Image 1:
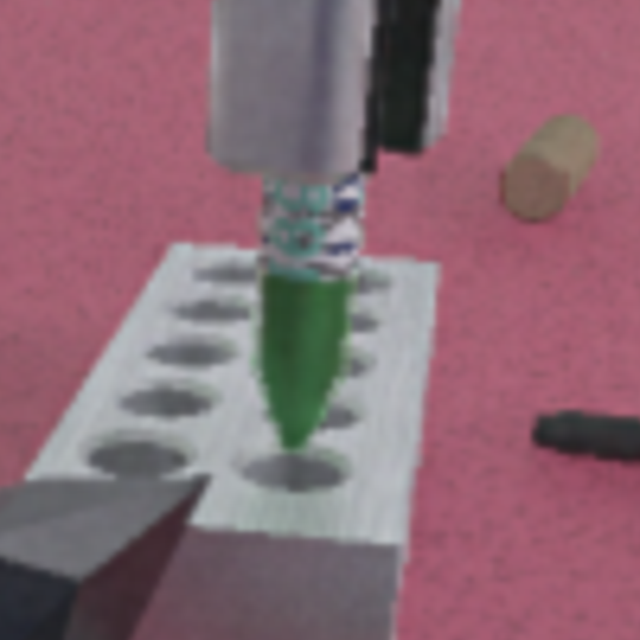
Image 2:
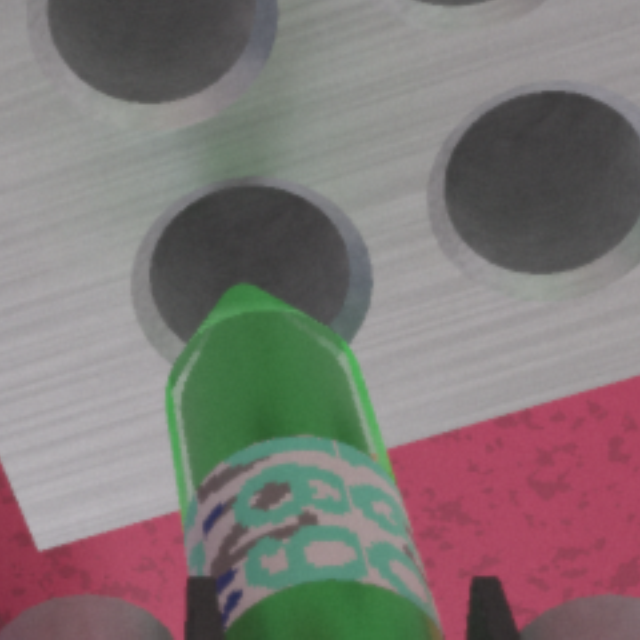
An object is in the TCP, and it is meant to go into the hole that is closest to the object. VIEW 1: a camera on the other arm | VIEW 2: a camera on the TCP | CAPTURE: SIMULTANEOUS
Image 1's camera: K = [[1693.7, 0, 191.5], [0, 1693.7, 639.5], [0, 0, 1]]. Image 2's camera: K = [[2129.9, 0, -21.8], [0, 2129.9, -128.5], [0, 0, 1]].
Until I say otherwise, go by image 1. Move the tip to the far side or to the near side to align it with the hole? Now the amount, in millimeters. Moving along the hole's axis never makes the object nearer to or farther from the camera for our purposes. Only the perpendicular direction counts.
0.8 mm to the far side

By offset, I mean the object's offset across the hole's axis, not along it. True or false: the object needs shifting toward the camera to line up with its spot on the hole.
False

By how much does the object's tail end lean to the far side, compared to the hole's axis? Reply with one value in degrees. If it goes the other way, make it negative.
1

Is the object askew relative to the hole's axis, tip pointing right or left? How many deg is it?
1 degree left
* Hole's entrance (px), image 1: (293, 466)
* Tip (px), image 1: (292, 451)
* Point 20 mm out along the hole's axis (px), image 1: (300, 343)
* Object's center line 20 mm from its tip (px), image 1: (302, 325)
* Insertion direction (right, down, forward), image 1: [-0.02, 0.87, 0.49]
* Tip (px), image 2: (243, 304)
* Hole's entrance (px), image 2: (251, 285)
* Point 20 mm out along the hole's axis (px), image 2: (276, 424)
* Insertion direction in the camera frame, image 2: [0.03, -0.32, 0.95]
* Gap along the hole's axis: 2.9 mm
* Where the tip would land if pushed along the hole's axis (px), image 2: (240, 286)
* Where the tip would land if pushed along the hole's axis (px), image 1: (291, 468)

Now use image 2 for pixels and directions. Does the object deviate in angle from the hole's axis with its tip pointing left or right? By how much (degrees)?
2 degrees left

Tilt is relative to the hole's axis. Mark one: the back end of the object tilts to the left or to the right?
right
